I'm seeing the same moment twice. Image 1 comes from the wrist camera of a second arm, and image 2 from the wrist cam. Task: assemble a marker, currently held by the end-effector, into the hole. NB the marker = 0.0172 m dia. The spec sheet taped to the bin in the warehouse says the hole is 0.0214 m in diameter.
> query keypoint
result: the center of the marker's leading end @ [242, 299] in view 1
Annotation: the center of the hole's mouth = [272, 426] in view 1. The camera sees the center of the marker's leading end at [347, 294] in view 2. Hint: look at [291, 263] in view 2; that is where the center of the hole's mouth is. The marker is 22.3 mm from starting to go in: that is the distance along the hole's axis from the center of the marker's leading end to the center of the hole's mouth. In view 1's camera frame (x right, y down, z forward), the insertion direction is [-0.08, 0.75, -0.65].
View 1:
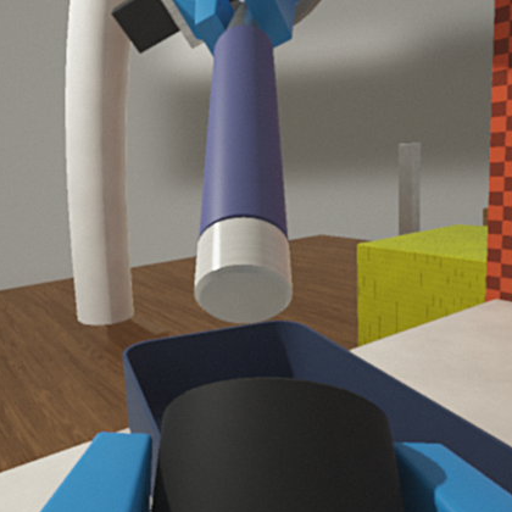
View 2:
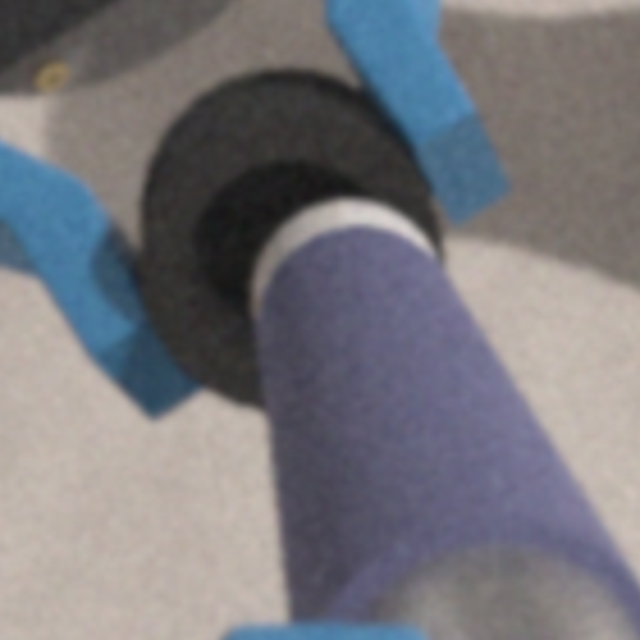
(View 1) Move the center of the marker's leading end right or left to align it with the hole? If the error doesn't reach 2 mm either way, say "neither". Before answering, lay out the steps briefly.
Leading end at [242, 299], hole at [272, 426]
Gap along the axis ≈ 22.3 mm
Pushed straight in, it lands at [239, 426]
Its miss has a component of 33.5 px left
Scale that way ≈ 6.95 px/mm
Offset = 33.5 / 6.95 = 4.8 mm
Answer: right
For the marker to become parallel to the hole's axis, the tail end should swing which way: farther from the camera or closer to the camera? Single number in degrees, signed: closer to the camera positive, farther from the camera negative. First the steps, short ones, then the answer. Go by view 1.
Leading end at [242, 299]
50 mm back along its center line: [243, 129]
If it were straight, that would be at [247, 127]
The difference has a component of 1.5 px farther from the camera
At about 3.44 px/mm, that's 1.5 / 3.44 = 0.4 mm
Its tail end leans asin(0.4 / 50) = 0° that way
Answer: 0
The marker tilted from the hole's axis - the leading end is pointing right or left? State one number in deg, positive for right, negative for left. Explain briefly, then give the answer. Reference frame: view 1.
Leading end at [242, 299]
50 mm back along its center line: [243, 129]
If it were straight, that would be at [247, 127]
The difference has a component of 4.3 px left
At about 4.16 px/mm, that's 4.3 / 4.16 = 1.0 mm
Its tail end leans asin(1.0 / 50) = 1° that way, so its leading end points right
Answer: 1
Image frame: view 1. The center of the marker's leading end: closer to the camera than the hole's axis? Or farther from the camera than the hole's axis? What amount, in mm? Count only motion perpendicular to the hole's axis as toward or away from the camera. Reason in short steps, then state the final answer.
Leading end at [242, 299], hole at [272, 426]
Gap along the axis ≈ 22.3 mm
Pushed straight in, it lands at [239, 426]
Its miss has a component of 1.4 px farther from the camera
Scale that way ≈ 2.63 px/mm
Offset = 1.4 / 2.63 = 0.5 mm
Answer: farther, 0.5 mm
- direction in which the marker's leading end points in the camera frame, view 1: [-0.06, 0.75, -0.66]
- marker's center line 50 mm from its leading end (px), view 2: [405, 460]
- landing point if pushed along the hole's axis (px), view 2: [336, 247]
